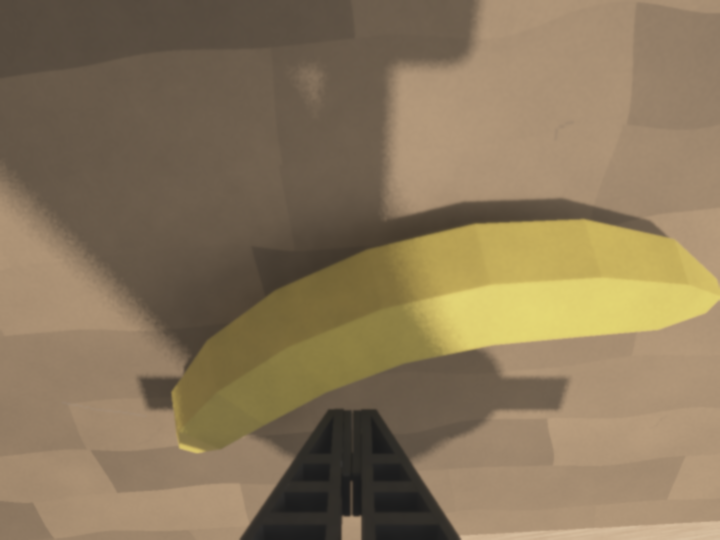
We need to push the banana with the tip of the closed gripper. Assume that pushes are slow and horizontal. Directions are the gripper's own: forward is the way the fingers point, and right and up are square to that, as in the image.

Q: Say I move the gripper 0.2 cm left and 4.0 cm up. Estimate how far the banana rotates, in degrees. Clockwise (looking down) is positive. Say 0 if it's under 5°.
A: 23
